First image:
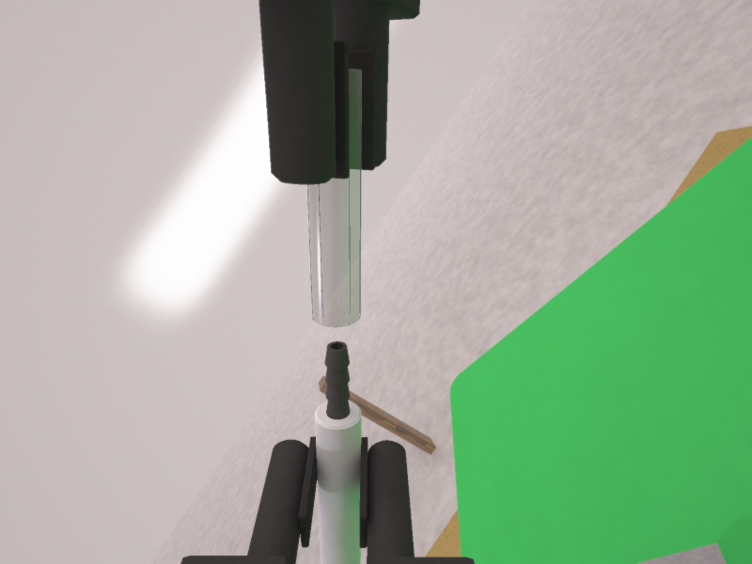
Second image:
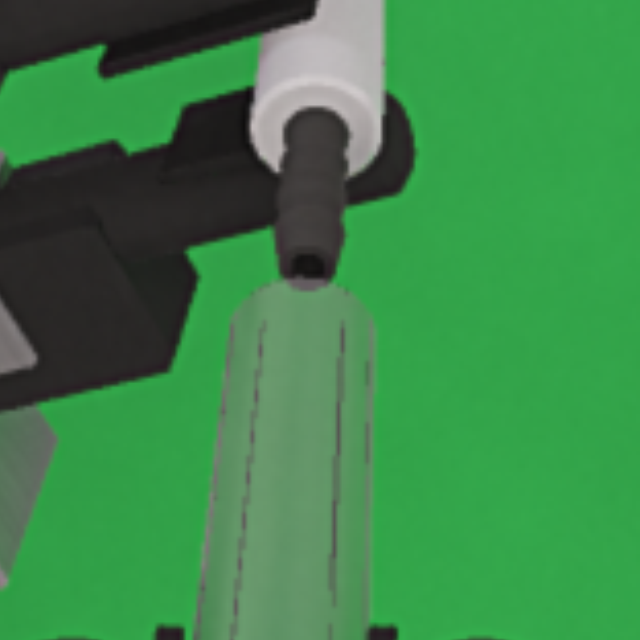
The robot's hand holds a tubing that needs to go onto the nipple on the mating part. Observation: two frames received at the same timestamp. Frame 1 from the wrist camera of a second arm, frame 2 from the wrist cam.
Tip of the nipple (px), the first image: (336, 346)
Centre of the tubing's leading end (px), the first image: (336, 316)
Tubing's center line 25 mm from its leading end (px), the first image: (334, 208)
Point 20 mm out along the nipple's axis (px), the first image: (335, 266)
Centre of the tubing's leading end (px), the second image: (302, 332)
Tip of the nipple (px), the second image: (307, 268)
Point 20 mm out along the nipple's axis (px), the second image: (294, 446)
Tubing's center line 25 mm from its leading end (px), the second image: (285, 586)
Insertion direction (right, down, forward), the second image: [0.00, -0.48, 0.88]
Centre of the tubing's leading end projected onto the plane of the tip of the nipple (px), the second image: (307, 268)
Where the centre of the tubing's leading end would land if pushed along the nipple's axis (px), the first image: (336, 346)
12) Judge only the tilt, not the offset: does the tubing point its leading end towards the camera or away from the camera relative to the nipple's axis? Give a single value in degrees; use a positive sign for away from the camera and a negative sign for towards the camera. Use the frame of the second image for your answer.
0
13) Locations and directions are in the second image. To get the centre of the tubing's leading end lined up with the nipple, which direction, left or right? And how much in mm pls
0.0 mm
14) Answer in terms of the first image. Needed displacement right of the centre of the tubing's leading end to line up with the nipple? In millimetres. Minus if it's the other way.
0.0
